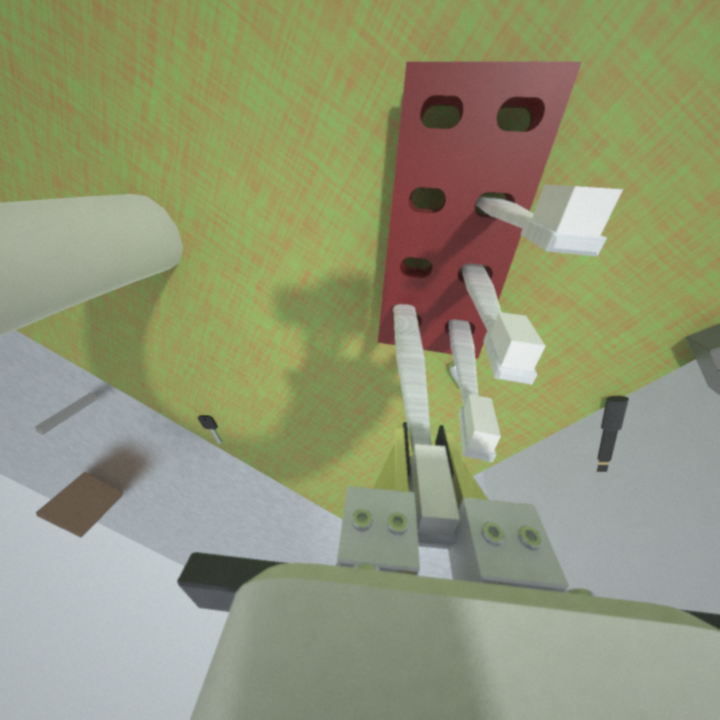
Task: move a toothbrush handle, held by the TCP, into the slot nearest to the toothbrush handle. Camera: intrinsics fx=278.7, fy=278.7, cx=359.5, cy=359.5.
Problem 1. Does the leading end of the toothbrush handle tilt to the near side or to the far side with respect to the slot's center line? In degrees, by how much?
near side, 1°
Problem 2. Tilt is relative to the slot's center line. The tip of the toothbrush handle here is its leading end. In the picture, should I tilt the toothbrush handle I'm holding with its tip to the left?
No
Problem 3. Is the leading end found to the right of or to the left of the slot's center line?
left
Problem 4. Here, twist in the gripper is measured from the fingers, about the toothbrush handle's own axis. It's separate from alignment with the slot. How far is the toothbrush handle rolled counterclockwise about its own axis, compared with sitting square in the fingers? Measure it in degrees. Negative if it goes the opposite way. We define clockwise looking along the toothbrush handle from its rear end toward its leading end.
0
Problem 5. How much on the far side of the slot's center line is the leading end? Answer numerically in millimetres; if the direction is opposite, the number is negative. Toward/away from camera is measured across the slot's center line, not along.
-12
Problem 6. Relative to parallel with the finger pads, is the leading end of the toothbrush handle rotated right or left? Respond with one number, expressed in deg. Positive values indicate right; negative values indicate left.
-1
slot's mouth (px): (407, 320)
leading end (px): (403, 306)
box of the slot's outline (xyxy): [393, 312, 422, 329]
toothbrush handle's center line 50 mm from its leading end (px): (408, 346)
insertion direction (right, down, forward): [0.22, -0.53, 0.82]
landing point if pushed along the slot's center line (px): (404, 303)
